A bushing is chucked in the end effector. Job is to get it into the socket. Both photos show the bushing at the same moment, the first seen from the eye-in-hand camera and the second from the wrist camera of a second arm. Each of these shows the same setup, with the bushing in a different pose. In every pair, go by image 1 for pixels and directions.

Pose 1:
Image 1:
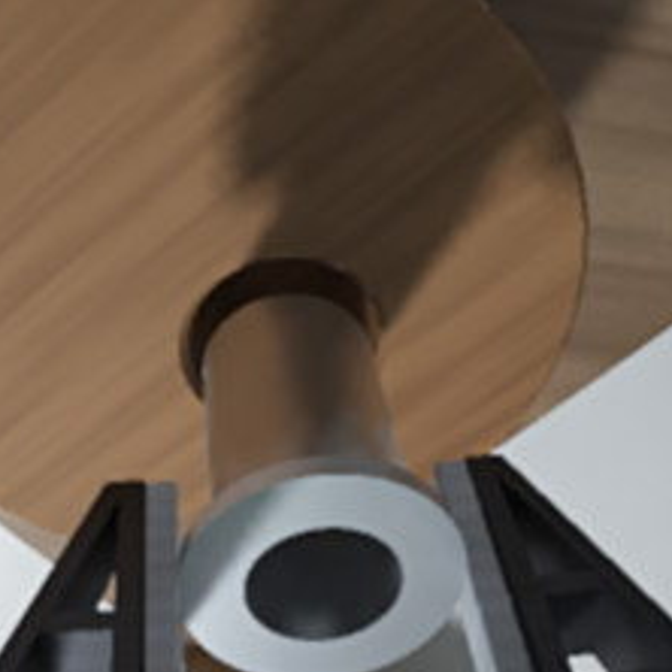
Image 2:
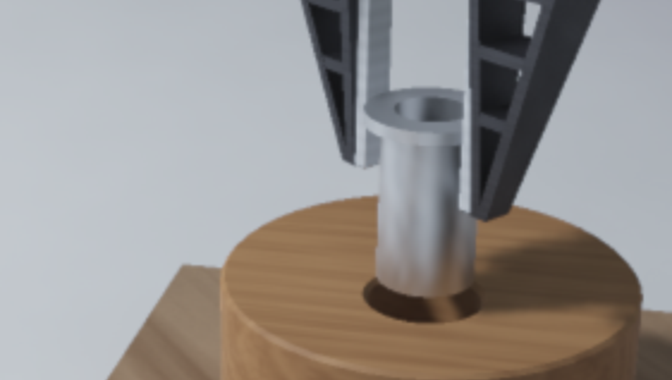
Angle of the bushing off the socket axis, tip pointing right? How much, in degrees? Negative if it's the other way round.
0

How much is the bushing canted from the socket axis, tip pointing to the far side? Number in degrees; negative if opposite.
0

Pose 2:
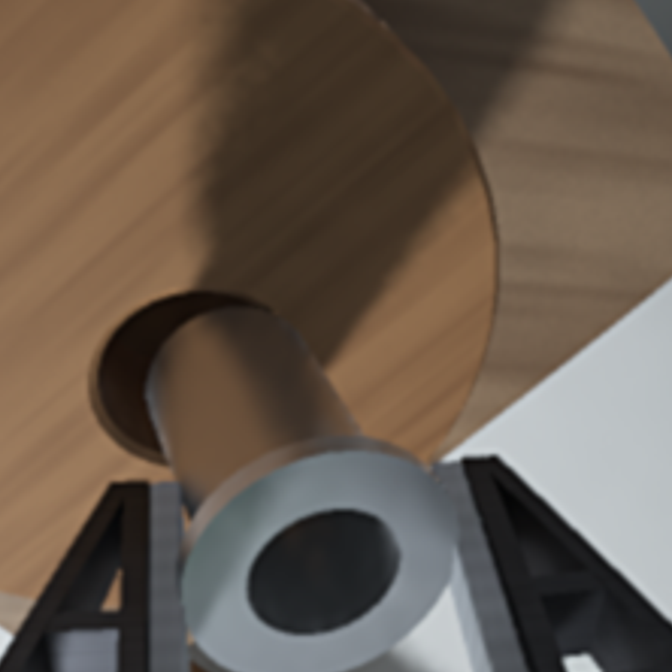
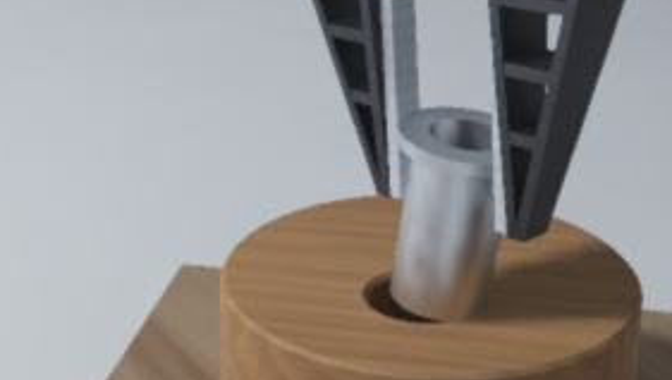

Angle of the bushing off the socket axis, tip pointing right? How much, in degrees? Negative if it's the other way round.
-7

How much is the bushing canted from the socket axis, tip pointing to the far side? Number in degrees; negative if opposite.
2
